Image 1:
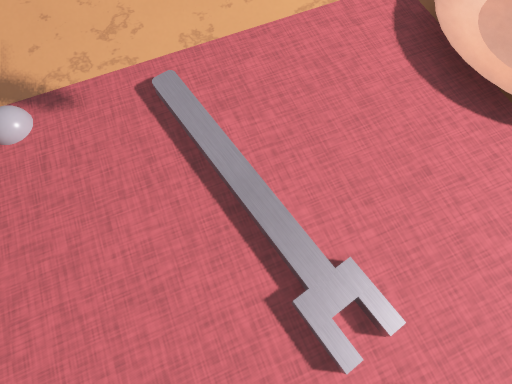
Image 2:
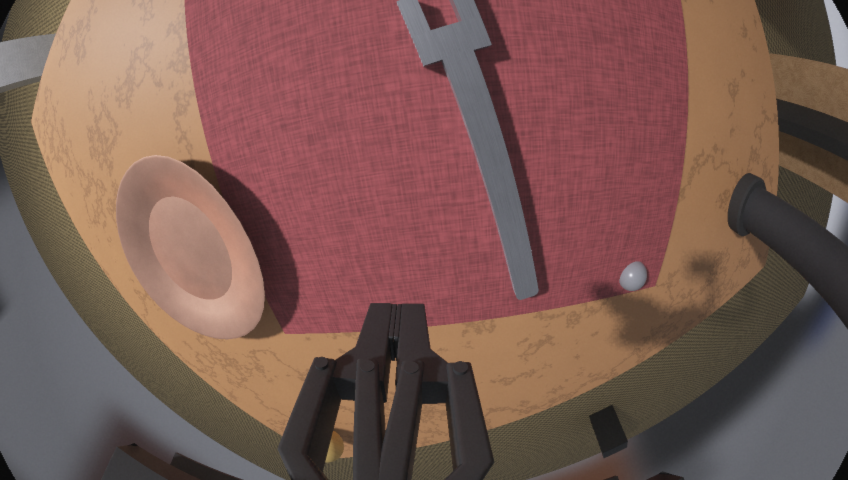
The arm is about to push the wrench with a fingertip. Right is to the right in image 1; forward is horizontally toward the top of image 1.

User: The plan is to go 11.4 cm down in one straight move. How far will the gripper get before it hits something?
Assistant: All the way
